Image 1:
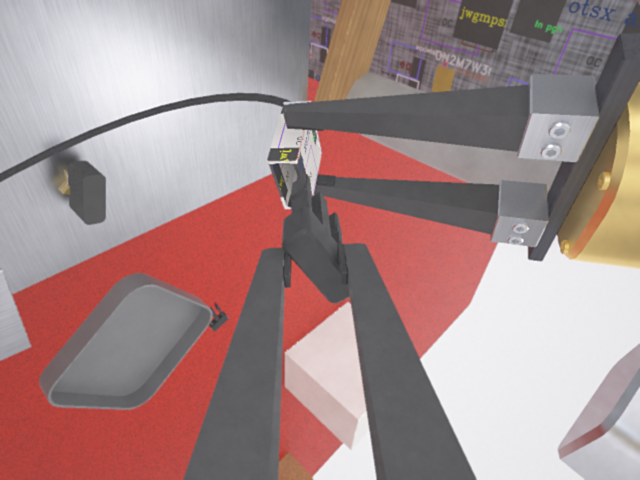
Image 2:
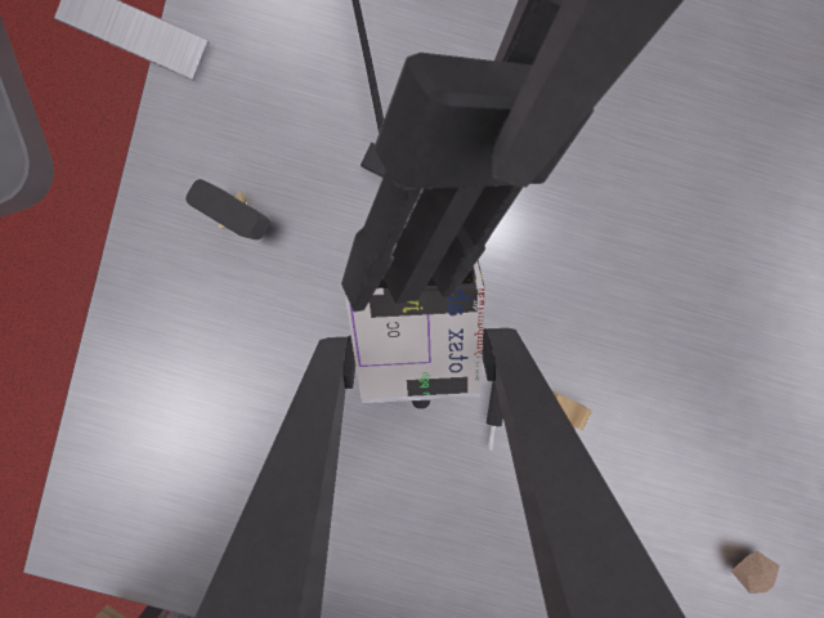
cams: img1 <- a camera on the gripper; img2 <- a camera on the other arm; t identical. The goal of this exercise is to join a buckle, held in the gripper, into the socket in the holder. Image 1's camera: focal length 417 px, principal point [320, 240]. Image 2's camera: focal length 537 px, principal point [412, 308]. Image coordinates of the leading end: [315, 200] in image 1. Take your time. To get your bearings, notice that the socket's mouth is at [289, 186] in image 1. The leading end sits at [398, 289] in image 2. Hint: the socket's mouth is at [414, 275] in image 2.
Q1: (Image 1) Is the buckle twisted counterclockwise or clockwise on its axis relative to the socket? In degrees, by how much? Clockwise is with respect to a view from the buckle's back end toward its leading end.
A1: counterclockwise, 26°

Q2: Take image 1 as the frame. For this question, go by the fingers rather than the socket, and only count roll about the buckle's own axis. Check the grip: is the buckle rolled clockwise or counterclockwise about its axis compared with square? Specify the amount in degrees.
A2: counterclockwise, 31°

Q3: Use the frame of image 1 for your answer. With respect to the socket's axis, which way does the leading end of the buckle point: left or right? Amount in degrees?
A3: left, 6°

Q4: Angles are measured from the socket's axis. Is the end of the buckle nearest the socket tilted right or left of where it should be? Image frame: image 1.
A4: left

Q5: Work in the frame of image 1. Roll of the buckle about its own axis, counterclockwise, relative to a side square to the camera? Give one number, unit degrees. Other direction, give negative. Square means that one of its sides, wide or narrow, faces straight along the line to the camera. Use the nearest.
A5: 30

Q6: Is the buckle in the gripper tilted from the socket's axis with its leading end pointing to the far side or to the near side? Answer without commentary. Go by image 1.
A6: far side

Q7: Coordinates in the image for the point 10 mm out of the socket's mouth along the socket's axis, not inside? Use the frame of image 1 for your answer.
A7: [284, 207]

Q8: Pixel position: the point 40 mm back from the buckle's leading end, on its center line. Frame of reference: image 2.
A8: [496, 105]

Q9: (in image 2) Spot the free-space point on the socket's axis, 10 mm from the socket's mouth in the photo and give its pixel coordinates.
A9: [411, 232]

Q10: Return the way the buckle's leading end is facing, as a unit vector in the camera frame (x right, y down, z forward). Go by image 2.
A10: [-0.34, 0.58, 0.74]

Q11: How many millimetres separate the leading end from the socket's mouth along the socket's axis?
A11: 3.8 mm

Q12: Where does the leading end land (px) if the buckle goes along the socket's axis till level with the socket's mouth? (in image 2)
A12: [400, 305]

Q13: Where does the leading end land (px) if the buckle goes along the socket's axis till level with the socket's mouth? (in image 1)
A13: [317, 192]

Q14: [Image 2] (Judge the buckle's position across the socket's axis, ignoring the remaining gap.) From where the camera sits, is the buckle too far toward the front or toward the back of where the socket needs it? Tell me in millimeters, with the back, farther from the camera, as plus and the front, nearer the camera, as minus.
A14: -10.0 mm

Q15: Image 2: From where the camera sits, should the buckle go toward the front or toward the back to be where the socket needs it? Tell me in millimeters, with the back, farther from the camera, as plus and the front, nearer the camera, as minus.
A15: +10.0 mm

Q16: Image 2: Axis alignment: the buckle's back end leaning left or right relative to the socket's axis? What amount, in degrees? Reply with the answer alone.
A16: right, 22°

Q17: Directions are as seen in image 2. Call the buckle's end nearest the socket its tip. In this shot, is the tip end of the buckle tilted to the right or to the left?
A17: It's tilted to the left.
